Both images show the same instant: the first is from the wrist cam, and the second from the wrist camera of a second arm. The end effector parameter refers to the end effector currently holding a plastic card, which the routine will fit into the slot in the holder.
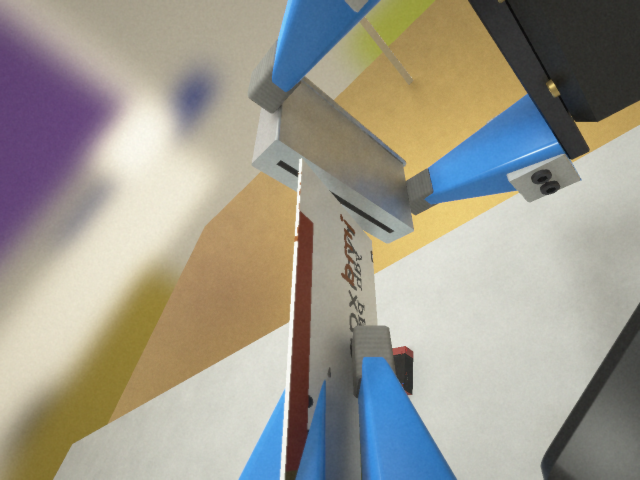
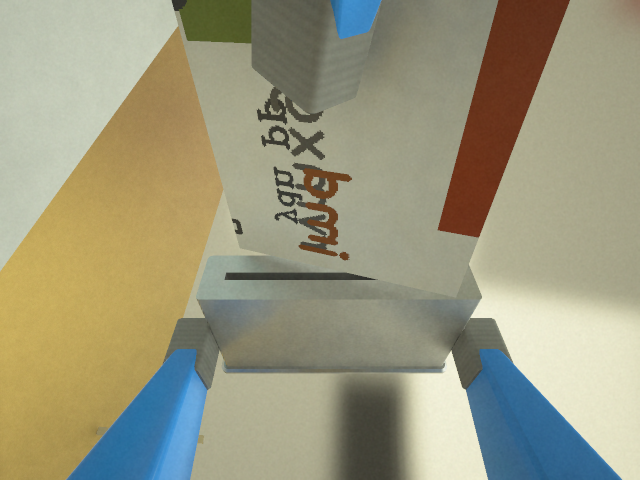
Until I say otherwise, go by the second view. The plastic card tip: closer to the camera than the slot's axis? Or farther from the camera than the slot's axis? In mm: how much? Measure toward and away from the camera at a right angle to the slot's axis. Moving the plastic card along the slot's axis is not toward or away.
farther, 0.4 mm
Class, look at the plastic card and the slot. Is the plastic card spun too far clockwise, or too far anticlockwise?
clockwise
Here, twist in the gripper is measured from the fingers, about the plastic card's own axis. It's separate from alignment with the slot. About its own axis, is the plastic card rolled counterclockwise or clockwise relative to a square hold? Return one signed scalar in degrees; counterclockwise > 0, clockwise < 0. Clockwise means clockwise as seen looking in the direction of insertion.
28
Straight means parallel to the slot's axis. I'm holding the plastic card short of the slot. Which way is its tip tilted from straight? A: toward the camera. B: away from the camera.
A
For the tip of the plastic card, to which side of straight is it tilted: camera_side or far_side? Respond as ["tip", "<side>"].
["tip", "camera_side"]
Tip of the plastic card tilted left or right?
Right
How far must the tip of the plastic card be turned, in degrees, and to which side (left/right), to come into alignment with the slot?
2 degrees, left
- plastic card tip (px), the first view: (342, 206)
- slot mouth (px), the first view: (342, 201)
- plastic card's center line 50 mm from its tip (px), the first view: (345, 357)
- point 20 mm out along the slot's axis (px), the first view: (344, 251)
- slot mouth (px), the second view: (338, 276)
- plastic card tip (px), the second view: (338, 269)
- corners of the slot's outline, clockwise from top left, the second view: (226, 272), (449, 272), (451, 280), (224, 280)
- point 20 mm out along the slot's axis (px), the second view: (341, 214)
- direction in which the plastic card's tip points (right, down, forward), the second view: [0.04, 0.74, 0.67]
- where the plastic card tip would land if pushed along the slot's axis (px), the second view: (338, 275)
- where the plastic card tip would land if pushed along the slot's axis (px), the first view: (341, 202)
